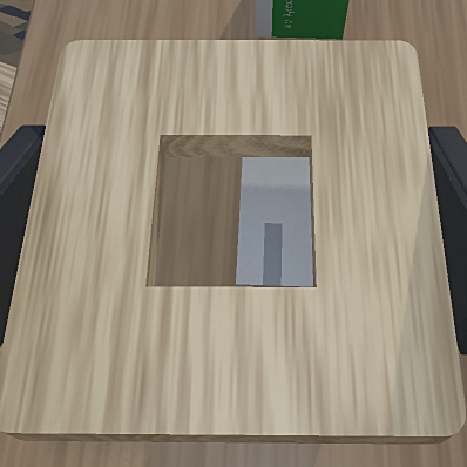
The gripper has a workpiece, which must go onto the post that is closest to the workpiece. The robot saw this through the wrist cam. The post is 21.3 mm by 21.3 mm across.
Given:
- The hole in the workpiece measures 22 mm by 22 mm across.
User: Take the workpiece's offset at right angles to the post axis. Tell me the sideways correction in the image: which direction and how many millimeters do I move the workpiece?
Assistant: Right, 11 mm
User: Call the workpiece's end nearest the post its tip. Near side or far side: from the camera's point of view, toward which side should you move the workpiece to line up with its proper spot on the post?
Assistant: Far side
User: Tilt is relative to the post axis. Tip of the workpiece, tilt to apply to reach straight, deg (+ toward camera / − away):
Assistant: -2°
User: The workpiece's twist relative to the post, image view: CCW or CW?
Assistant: CCW
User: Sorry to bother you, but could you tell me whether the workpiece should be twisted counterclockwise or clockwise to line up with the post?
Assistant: Clockwise
